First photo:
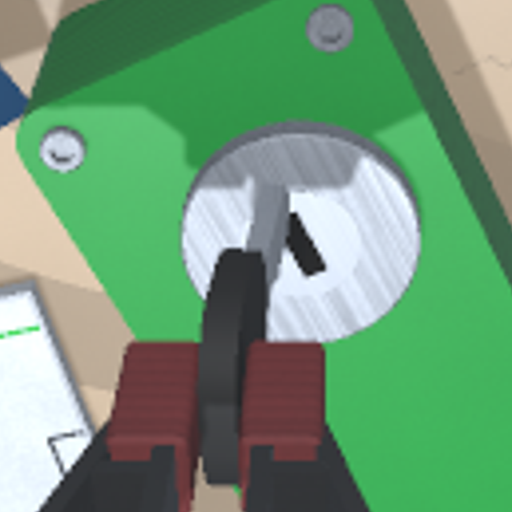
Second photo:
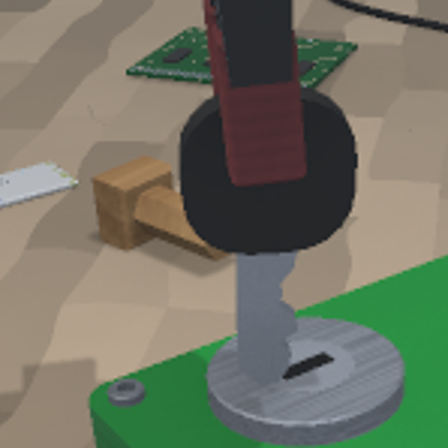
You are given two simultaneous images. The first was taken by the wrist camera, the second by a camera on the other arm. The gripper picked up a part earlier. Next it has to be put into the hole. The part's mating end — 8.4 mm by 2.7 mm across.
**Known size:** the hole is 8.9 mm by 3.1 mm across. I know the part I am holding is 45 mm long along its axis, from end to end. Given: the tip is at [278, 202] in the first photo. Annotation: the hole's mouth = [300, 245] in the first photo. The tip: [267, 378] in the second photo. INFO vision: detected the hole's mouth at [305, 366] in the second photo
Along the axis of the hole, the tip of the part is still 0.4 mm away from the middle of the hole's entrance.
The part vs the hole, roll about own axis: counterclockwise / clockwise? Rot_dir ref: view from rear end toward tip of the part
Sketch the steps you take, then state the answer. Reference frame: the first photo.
Across its tip, its midline runs from [266, 202] to [289, 203]
Matched to the hole, that would run from [268, 206] to [288, 199]
So it's rolled about 25° clockwise
Answer: Clockwise
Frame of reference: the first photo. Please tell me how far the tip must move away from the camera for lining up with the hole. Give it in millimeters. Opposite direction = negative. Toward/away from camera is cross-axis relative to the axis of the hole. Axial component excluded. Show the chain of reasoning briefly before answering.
The first photo: tip at [278, 202], hole at [300, 245]
The second photo: tip at [267, 378], hole at [305, 366]
Let g be the gap along the axis, d the offset away from the first photo's camera, and s the offset to the right in the first photo
s ≈ -2.9 mm
In the first photo it looks -5.0 mm out along the axis: 0.48 g + 0.88 d + 0.01 s = -5.0
In the second photo it looks -1.5 mm out along the axis: 0.84 g + 0.05 d + 0.53 s = -1.5
Solving: g = 0.4 mm, d = -5.9 mm
Answer: 5.9
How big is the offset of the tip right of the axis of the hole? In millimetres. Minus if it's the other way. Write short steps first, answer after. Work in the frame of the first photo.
Tip at [278, 202], hole at [300, 245]
Gap along the axis ≈ 0.4 mm
Pushed straight in, it lands at [278, 201]
Its miss has a component of 24.0 px left
Scale that way ≈ 8.38 px/mm
Offset = 24.0 / 8.38 = 2.9 mm
Answer: -2.9
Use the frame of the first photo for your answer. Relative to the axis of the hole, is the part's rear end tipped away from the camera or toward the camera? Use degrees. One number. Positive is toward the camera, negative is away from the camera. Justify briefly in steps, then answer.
If it were straight, the part would be seen about 27° from end-on
It's seen about 31° from end-on
Its rear end leans 31 - 27 = 4° away from the camera, so its tip points toward the camera
Answer: -4
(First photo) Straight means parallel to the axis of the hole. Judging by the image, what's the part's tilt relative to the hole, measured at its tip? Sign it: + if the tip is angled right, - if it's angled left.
6°
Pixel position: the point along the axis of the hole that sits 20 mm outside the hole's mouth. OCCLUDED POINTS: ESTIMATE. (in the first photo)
[299, 332]
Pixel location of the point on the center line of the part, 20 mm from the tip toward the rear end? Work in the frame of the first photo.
[254, 294]
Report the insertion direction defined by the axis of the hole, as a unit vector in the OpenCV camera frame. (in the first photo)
[-0.01, -0.55, 0.83]
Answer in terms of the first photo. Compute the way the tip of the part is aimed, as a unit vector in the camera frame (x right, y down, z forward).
[0.10, -0.59, 0.80]
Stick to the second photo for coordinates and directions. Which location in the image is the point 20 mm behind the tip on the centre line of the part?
[268, 262]
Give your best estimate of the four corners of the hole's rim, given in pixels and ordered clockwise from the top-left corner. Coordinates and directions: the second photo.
[274, 371], [324, 351], [336, 360], [286, 380]
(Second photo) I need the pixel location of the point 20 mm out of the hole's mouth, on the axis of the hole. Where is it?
[299, 244]
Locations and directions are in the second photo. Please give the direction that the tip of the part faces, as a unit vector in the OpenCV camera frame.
[-0.05, 0.79, 0.62]
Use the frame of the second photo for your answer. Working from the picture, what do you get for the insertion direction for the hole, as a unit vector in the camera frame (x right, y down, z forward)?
[0.02, 0.84, 0.54]
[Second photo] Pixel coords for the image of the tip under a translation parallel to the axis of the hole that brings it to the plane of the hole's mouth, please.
[267, 380]
